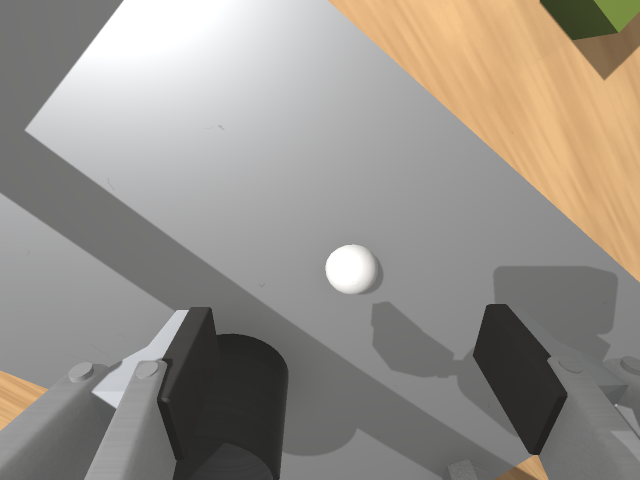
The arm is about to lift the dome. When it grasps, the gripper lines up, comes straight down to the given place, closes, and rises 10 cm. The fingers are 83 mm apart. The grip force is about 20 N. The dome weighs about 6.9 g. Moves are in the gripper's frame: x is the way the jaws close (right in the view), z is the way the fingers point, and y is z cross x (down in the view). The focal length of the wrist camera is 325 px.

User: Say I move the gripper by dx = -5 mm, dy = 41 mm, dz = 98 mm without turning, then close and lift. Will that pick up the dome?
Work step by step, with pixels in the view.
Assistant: Open fingertips: (259, 277) and (388, 276)
Their height above the table: 11 mm
Way in: clear.
The fingers overlap it by 6 mm from their tips.
They meet a corner or a slope.
That's too steep for friction to hold.
Answer: No.

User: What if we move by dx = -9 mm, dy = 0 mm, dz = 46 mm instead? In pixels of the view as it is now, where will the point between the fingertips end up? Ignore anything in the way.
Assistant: (317, 260)

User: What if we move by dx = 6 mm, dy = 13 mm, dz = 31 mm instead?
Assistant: (355, 304)

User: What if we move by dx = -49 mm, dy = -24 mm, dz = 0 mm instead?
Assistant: (176, 269)

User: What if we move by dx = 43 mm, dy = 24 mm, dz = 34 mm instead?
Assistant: (436, 319)

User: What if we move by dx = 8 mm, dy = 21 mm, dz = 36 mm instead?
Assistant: (357, 313)

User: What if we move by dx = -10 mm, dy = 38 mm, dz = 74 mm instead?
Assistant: (316, 293)

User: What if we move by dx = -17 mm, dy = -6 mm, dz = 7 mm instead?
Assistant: (294, 305)
